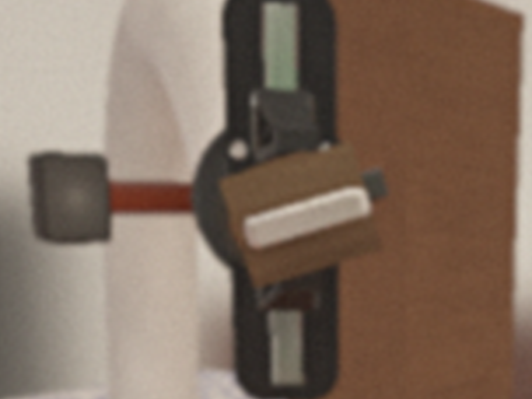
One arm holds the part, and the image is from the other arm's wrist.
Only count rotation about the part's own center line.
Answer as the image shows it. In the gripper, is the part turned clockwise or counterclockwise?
counterclockwise

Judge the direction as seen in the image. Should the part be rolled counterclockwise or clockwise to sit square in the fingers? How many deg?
clockwise, 17.1°

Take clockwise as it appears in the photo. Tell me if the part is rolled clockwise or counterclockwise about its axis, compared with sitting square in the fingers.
counterclockwise
